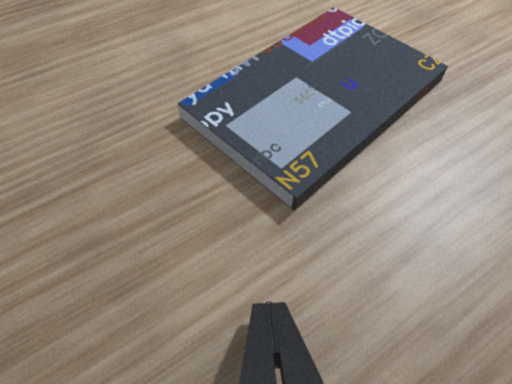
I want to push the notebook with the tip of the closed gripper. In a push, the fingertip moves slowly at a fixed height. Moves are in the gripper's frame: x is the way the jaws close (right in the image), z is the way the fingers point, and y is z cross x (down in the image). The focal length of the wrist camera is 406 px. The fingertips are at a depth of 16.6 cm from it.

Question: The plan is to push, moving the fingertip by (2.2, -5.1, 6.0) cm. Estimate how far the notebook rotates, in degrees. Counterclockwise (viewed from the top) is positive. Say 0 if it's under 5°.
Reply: 0

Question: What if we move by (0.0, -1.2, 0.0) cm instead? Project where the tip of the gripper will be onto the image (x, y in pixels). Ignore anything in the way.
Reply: (268, 282)

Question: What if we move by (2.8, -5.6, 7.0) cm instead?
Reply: (309, 144)
